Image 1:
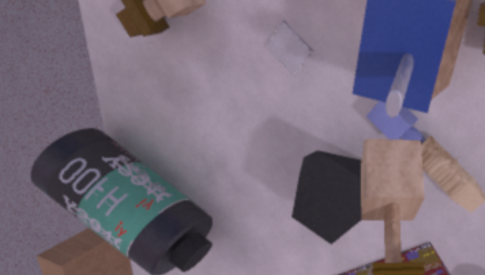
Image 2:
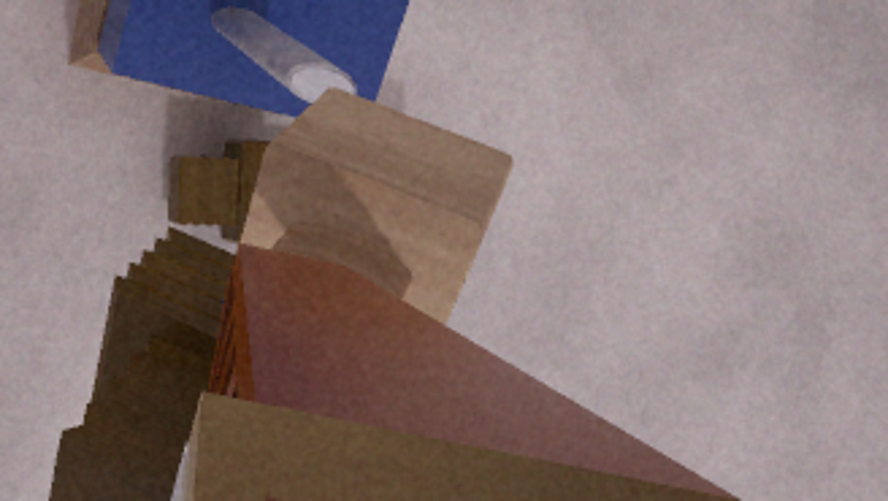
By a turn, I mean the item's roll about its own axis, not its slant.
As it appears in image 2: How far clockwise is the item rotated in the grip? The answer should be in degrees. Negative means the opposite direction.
2.1

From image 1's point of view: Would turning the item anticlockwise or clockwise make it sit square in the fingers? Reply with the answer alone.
anticlockwise
